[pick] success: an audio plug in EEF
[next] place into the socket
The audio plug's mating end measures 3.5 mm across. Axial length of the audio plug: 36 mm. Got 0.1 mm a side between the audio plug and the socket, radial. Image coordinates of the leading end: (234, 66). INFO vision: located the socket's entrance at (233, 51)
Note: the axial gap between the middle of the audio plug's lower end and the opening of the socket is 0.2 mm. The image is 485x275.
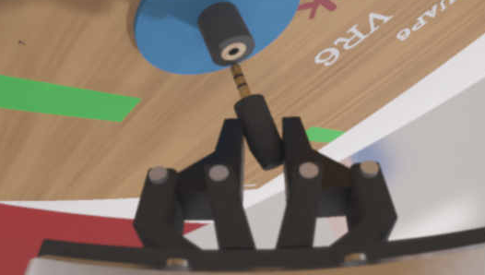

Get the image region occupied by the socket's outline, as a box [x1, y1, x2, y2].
[228, 47, 239, 55]

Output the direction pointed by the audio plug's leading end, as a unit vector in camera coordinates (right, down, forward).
[-0.34, -0.86, 0.38]

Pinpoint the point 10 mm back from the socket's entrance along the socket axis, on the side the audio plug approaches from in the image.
(245, 77)

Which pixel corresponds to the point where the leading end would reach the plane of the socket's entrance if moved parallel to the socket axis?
(234, 65)

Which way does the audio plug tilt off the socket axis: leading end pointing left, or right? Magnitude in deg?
3 degrees right

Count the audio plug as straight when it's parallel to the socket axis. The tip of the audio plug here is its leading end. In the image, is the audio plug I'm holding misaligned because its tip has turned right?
Yes

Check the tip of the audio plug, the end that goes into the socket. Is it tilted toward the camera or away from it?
Toward the camera

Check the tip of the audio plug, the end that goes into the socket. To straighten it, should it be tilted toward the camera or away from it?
Away from it

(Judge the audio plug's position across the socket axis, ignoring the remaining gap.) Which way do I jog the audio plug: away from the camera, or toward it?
toward

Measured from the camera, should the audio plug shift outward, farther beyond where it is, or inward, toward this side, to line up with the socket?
Inward
